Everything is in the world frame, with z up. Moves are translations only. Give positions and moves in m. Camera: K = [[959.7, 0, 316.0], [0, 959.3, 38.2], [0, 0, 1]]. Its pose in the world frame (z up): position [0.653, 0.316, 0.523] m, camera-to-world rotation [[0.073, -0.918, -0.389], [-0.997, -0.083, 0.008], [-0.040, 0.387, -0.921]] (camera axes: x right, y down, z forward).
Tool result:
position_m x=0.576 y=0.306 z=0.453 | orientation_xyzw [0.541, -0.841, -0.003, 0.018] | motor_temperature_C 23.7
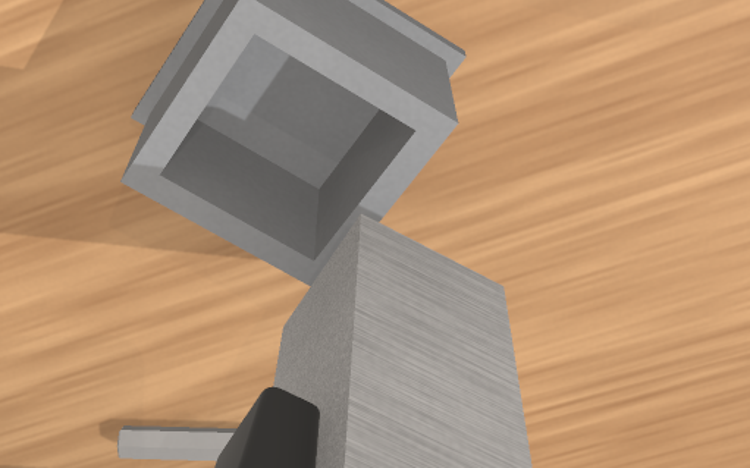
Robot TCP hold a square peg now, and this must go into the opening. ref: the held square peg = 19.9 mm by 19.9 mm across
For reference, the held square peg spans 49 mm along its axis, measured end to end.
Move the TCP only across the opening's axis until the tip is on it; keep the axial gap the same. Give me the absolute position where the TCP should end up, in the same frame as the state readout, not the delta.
x=0.594 y=0.321 z=0.453
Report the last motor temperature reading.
23.7 C
